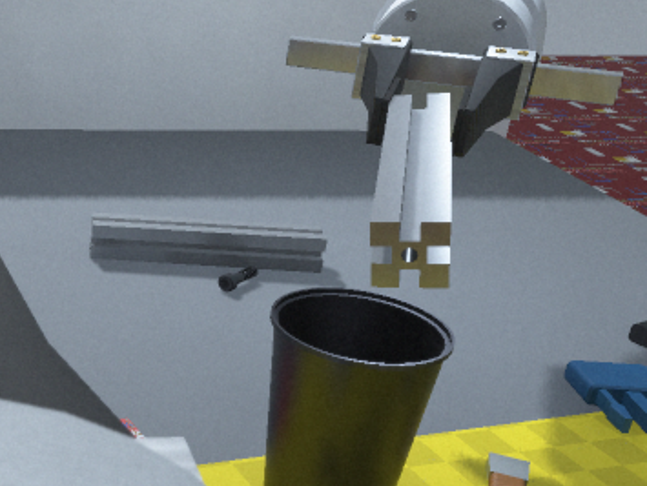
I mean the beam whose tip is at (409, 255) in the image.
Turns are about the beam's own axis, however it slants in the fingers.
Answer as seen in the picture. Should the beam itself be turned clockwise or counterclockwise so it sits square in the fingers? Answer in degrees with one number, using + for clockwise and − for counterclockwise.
10

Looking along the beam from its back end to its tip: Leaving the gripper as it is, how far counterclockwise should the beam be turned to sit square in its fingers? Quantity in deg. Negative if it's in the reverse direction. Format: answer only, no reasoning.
10

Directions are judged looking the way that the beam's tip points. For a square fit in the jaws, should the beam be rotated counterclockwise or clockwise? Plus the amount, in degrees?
Counterclockwise, 10°

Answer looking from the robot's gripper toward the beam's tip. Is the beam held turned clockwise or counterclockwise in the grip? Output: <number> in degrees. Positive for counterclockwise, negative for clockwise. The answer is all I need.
-10
